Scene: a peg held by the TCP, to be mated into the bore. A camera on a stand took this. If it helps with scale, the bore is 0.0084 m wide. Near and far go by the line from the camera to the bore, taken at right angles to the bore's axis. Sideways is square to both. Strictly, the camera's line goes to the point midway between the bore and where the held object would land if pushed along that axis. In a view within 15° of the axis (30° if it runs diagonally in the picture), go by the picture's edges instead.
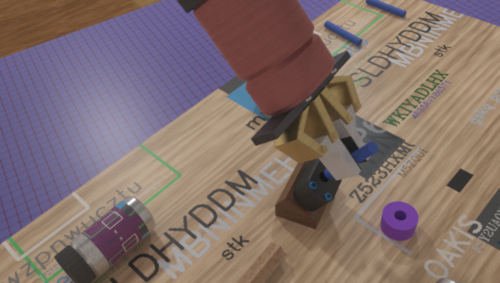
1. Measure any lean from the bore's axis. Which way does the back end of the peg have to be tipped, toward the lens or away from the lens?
Away from the lens
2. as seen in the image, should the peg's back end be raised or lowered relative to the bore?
it should be raised.
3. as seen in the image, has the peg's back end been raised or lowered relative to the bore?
it's been lowered.
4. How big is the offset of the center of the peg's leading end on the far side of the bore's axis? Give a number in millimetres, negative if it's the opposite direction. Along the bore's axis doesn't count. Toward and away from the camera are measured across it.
0.1
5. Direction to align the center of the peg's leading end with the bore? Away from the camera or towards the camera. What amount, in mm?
0.1 mm towards
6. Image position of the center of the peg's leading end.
[329, 173]
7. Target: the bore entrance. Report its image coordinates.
[324, 176]
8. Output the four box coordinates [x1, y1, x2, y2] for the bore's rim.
[319, 171, 329, 182]
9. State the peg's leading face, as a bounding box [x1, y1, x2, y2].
[324, 168, 333, 178]
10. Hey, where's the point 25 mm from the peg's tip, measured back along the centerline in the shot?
[349, 161]
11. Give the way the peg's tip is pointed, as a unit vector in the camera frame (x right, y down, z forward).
[-0.42, 0.38, 0.82]
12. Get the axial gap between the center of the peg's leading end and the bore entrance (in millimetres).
6.3
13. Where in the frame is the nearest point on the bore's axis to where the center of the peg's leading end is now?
[328, 173]
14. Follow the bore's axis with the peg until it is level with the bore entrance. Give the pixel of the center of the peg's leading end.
[324, 177]
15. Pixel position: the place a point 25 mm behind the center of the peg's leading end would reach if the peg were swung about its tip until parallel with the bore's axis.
[349, 159]
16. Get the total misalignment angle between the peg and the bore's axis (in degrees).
3
